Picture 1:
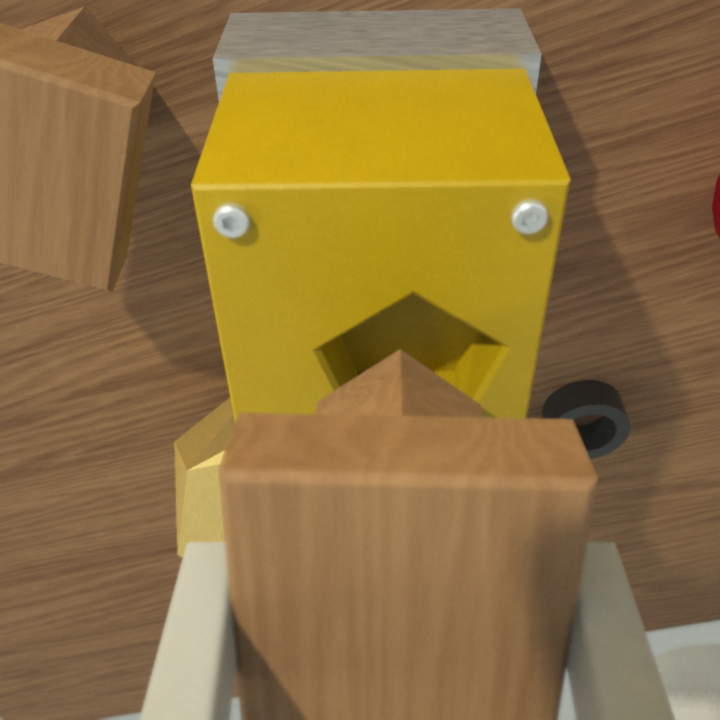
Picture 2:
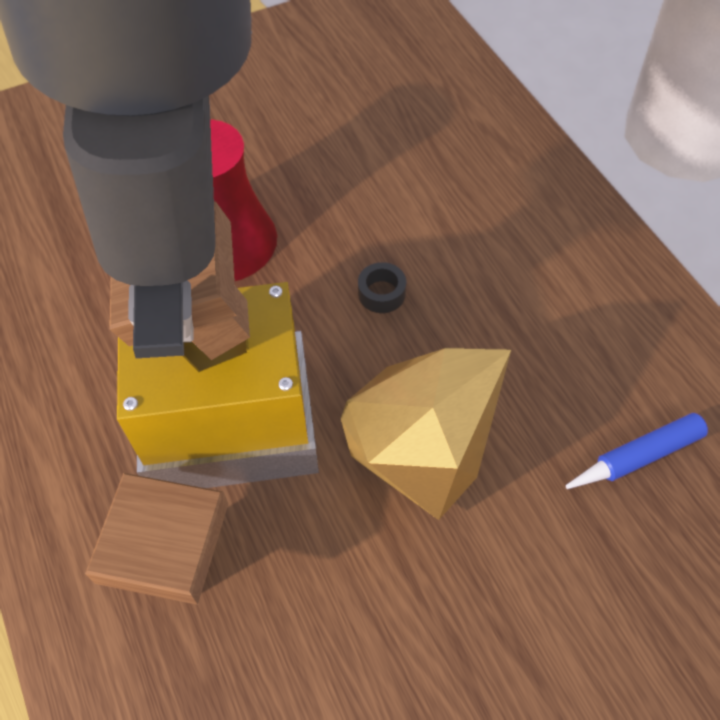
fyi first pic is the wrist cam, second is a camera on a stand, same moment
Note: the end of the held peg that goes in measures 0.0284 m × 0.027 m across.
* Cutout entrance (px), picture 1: (410, 372)
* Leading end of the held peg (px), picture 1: (398, 425)
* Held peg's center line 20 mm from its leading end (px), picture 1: (399, 491)
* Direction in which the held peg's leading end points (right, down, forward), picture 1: [0.03, -0.43, 0.90]
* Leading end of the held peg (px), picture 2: (220, 326)
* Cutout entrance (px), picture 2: (211, 334)
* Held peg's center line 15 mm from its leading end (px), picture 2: (203, 307)
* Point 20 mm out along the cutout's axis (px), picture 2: (202, 306)
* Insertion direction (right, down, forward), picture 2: [0.01, 0.52, 0.85]
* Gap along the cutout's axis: 8.5 mm
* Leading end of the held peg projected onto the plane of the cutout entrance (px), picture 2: (223, 338)
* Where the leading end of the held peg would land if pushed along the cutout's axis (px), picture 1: (396, 392)
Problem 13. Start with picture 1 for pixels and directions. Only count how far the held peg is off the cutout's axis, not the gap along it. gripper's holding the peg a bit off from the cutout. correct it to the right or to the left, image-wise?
to the right
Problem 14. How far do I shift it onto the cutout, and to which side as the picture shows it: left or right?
2.8 mm to the right
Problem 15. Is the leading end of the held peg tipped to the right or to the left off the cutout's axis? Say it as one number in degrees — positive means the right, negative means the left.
1
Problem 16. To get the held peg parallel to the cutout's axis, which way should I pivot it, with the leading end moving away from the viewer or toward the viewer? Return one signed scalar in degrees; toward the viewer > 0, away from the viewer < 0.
17
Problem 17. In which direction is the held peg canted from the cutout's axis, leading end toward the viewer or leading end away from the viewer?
Away
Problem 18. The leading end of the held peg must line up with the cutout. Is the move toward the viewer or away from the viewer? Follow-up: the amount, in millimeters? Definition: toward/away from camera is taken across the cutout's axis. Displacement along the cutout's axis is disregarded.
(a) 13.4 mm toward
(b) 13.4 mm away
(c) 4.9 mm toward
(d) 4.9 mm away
c
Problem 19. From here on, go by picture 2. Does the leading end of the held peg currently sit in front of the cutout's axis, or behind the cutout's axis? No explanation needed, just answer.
In front
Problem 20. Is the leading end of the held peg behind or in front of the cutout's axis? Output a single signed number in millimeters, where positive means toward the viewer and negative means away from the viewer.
3.3
